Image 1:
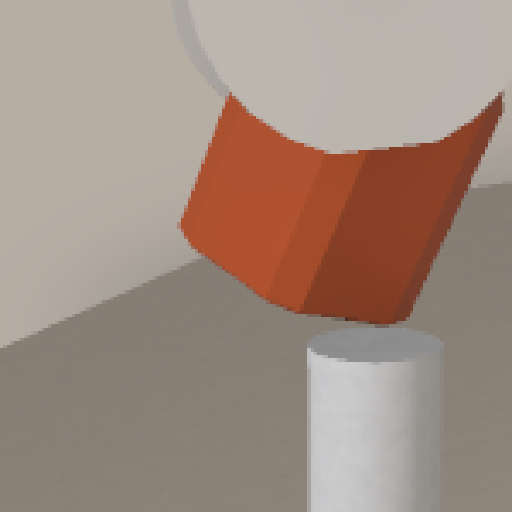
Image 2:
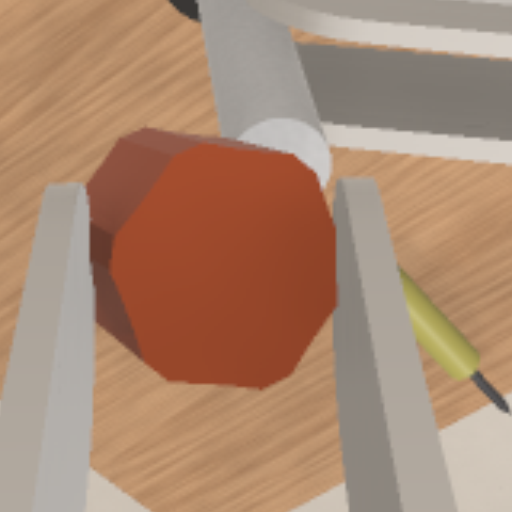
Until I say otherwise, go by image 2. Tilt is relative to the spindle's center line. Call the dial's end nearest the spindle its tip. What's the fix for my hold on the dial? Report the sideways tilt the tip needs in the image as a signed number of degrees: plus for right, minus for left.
17°
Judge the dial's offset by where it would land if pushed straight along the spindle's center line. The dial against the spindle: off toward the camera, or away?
away
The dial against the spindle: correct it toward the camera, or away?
toward the camera
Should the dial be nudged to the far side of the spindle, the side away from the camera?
No
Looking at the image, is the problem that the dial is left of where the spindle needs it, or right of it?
It's left of it.
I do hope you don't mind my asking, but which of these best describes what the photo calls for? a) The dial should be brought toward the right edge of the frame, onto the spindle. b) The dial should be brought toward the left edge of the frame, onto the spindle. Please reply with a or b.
a
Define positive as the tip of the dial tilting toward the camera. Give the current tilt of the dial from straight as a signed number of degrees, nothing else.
-18
